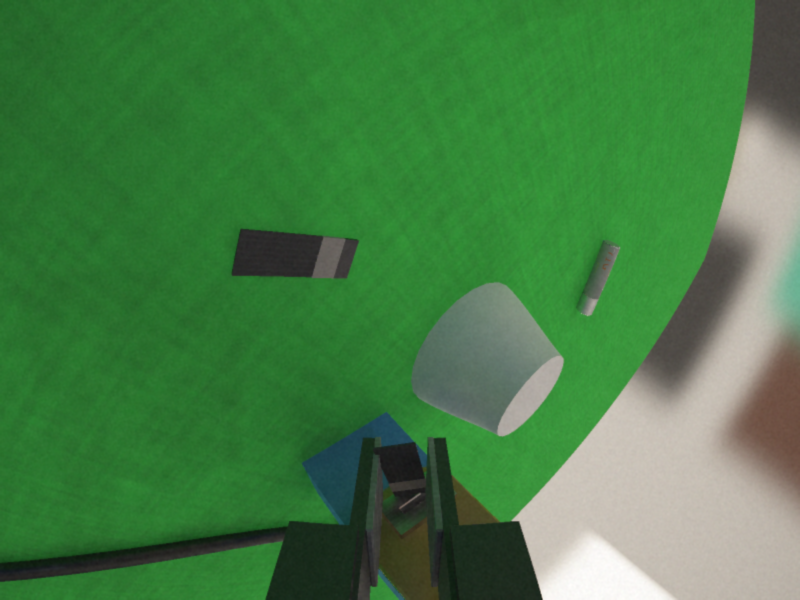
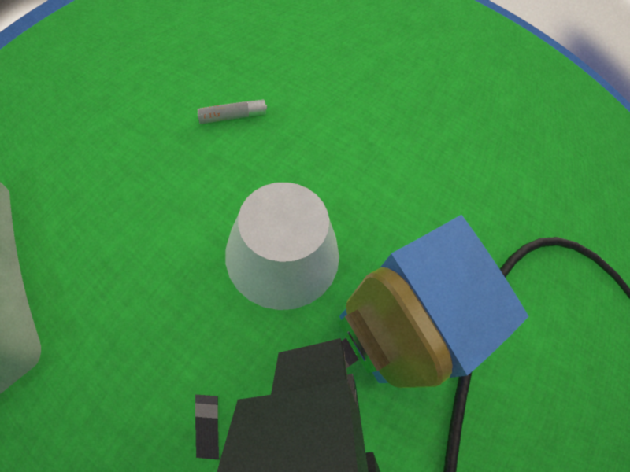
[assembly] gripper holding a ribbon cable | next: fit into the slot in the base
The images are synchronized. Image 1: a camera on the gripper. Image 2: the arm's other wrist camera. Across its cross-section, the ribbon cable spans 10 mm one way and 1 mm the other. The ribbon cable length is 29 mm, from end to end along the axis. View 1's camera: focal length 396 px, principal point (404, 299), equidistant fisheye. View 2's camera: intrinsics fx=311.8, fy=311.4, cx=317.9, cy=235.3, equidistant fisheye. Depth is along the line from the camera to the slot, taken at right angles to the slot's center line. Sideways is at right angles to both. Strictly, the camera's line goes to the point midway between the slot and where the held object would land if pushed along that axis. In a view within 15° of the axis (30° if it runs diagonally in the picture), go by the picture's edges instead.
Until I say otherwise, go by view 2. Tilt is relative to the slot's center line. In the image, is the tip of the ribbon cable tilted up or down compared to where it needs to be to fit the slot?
up

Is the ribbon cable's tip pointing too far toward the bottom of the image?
No

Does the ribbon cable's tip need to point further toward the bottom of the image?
Yes

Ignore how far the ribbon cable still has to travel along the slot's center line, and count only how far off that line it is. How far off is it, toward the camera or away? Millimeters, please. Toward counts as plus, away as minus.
-2.4 mm

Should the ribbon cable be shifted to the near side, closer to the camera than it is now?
Yes

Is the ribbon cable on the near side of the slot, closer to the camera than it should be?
No

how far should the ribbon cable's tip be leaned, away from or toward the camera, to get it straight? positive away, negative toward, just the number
+5°
